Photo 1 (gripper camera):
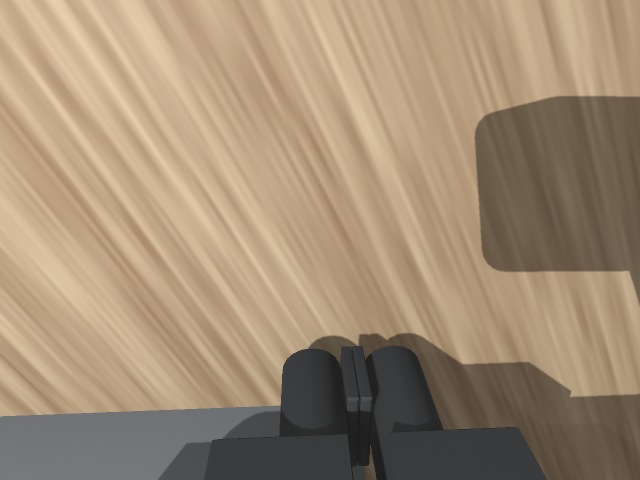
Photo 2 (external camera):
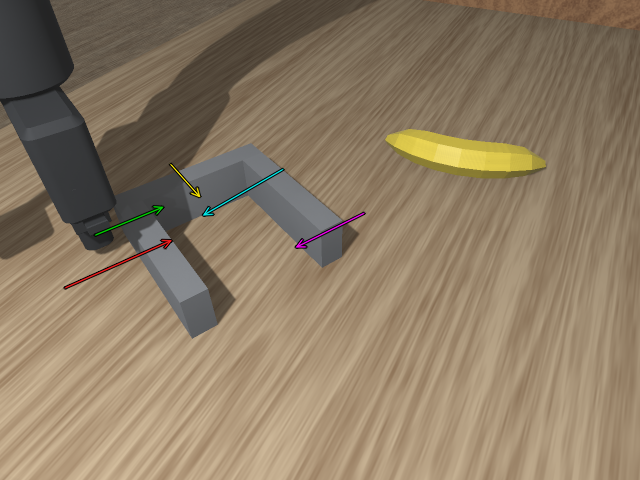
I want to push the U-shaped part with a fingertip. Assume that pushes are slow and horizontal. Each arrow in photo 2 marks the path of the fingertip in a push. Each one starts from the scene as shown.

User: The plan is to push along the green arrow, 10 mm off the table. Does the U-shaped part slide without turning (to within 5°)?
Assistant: No

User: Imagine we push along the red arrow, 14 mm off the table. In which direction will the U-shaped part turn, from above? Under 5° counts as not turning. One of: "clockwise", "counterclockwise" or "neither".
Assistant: neither
